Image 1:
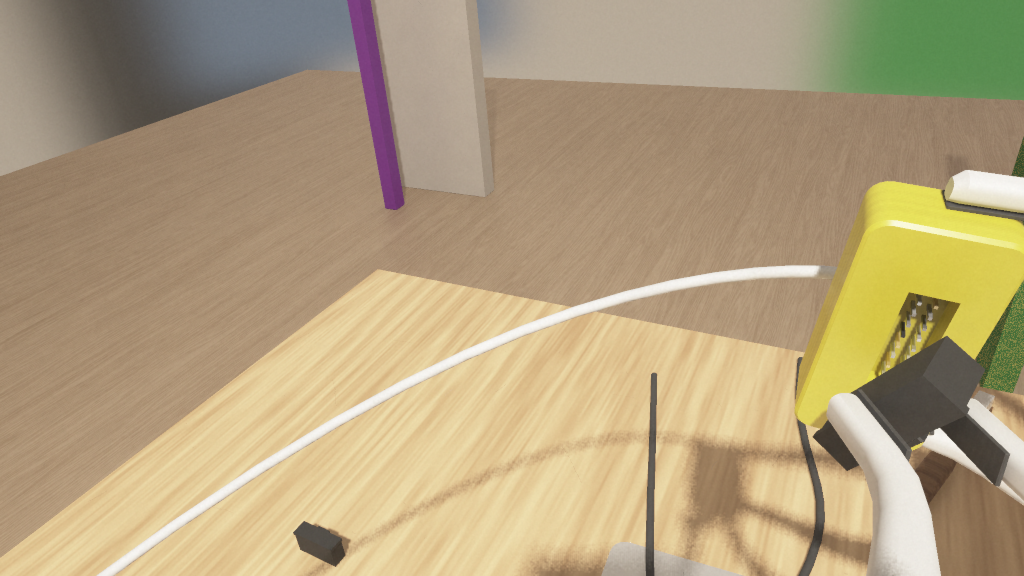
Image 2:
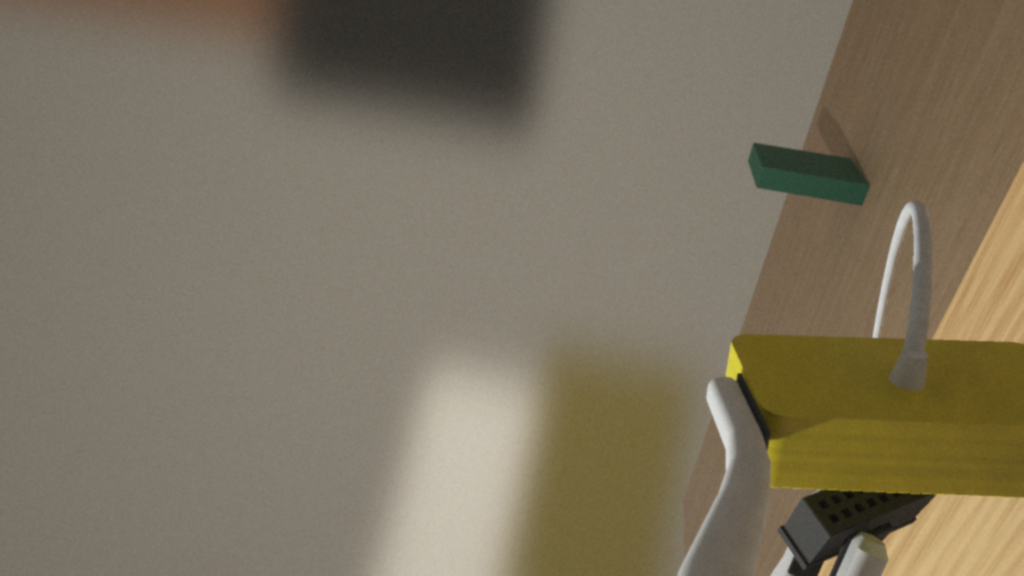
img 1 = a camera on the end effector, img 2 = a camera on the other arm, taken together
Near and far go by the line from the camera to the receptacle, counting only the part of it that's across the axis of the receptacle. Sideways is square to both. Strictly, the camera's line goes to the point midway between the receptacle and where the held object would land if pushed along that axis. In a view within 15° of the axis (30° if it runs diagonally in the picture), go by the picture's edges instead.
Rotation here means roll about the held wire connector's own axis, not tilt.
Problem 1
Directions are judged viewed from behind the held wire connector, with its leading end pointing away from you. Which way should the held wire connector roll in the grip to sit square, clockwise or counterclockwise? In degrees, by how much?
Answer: counterclockwise, 25 degrees
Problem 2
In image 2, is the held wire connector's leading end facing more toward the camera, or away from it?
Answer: toward
